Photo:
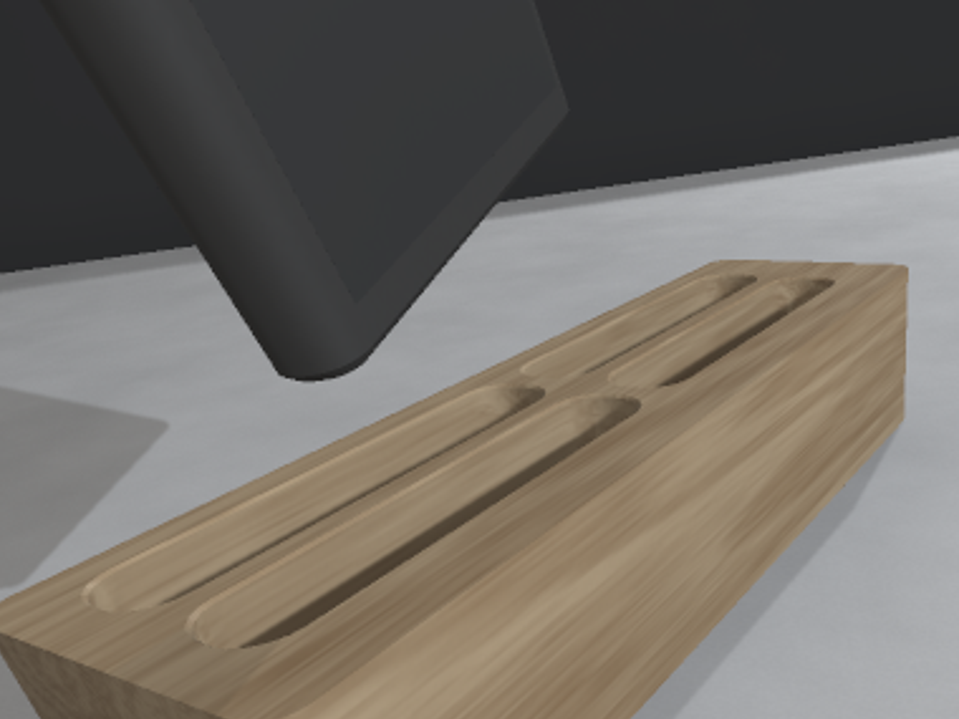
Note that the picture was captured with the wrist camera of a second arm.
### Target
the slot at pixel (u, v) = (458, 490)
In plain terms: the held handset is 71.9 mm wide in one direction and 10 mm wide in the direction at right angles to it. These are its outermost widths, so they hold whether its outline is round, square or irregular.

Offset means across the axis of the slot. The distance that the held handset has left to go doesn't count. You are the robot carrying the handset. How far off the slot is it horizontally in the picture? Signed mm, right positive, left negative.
+7.5 mm
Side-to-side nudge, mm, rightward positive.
-7.5 mm
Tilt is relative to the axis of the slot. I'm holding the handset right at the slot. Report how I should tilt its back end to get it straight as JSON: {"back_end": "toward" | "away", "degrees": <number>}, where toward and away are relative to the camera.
{"back_end": "away", "degrees": 8}
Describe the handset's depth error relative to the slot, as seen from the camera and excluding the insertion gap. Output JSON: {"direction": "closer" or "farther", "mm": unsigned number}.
{"direction": "farther", "mm": 1.9}
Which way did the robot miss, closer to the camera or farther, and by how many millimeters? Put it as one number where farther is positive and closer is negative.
+1.9 mm
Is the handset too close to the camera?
No.
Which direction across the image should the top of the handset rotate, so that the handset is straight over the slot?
Right
